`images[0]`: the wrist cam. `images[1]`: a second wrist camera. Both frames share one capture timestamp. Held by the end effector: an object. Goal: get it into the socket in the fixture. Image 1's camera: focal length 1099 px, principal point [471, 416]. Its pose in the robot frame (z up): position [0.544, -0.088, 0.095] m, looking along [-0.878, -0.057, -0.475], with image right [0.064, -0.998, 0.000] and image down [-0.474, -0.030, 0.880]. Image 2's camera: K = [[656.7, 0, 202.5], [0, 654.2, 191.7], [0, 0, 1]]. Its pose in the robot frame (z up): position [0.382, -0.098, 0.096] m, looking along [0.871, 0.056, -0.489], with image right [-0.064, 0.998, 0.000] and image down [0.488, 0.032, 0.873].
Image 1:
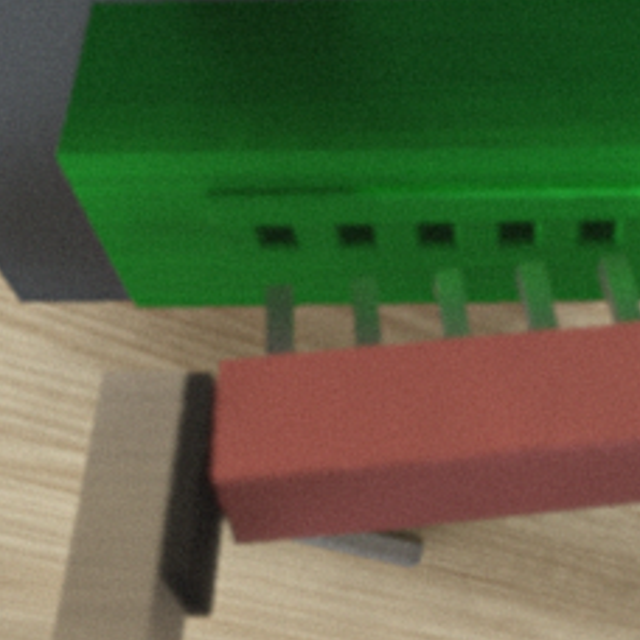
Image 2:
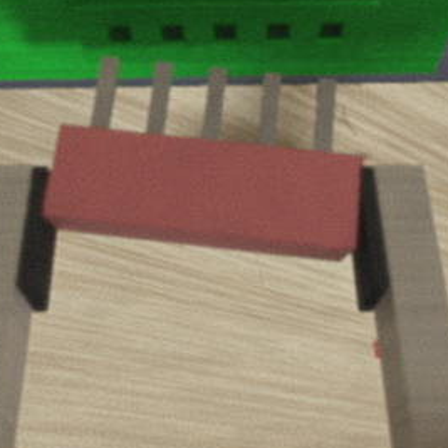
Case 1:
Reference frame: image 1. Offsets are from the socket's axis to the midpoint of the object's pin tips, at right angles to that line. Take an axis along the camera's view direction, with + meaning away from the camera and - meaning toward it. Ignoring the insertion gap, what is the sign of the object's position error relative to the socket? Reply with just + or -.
-
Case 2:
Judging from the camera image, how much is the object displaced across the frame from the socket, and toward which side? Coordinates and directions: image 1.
1.0 mm toward the right
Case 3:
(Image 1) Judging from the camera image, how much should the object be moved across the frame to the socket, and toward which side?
1.0 mm toward the left
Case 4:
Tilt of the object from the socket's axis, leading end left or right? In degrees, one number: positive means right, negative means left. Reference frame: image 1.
-6
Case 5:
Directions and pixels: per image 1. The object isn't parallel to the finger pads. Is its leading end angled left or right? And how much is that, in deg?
7° left
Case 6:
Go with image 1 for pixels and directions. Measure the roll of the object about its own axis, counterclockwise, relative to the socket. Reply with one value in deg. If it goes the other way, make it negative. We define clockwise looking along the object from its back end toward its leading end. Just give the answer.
-1
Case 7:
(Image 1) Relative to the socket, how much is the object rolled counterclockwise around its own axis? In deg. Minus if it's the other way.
-1
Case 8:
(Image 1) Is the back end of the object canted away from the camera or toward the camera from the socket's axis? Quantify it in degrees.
13° toward
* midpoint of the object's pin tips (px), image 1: [447, 279]
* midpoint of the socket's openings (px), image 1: [438, 236]
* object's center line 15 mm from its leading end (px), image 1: [465, 393]
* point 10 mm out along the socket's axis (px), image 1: [437, 319]
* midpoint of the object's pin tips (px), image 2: [218, 71]
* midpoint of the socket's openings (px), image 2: [224, 34]
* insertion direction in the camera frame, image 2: [0.00, -0.87, 0.49]
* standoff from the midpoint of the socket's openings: 6.2 mm
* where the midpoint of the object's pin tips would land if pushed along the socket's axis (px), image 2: [217, 40]
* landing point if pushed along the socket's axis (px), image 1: [448, 228]
